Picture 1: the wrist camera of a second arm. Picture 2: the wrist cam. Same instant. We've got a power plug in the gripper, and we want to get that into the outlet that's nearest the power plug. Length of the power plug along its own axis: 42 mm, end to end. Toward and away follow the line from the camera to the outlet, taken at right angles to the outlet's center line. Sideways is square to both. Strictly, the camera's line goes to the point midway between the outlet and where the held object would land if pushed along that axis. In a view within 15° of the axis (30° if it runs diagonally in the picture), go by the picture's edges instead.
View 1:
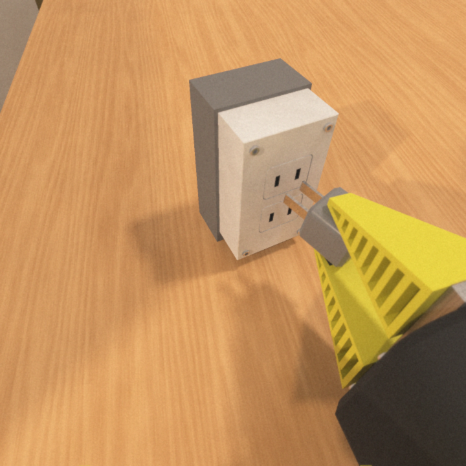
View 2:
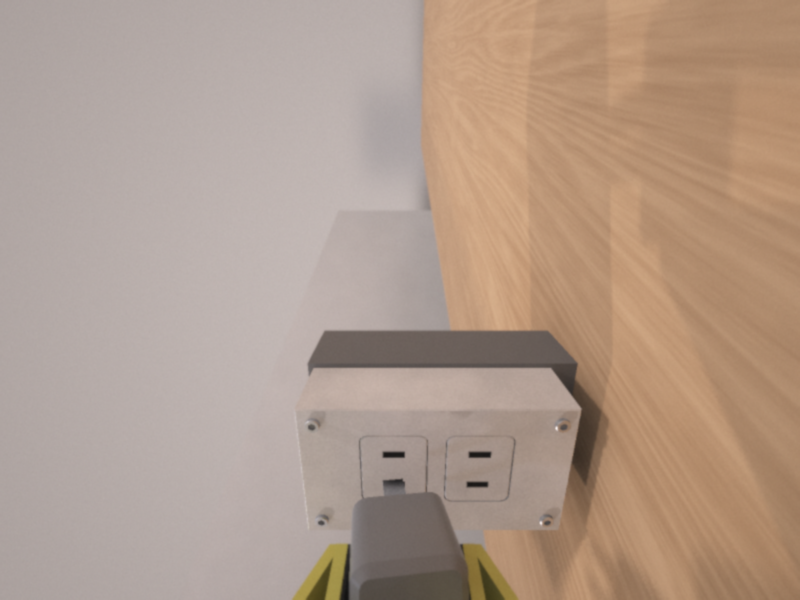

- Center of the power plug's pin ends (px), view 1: (293, 191)
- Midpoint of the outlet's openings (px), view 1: (287, 177)
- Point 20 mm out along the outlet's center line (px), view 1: (309, 202)
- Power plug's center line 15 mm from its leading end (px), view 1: (315, 209)
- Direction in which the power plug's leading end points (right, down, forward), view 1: [-0.68, -0.64, 0.36]
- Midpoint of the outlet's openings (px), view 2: (393, 469)
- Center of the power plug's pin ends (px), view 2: (393, 501)
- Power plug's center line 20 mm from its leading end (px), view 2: (399, 545)
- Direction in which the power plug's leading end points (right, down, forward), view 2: [-0.12, -0.03, 0.99]
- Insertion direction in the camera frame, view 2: [0.00, -0.33, 0.94]
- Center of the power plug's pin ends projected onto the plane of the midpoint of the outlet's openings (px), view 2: (393, 476)
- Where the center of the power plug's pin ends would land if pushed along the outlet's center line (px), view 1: (282, 179)

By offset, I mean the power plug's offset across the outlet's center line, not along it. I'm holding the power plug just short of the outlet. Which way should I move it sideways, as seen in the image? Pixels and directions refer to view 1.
Right.

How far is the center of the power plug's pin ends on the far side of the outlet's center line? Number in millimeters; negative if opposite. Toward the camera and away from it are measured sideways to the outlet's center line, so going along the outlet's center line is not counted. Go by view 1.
-1.7

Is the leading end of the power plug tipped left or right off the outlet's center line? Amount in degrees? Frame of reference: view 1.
Left, 10°

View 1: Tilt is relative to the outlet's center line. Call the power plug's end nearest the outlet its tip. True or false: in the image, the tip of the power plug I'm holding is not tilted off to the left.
False

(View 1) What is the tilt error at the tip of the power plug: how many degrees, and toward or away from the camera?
16° toward the camera

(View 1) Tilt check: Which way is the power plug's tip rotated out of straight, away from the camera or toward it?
The tip is rotated 16° toward the camera.
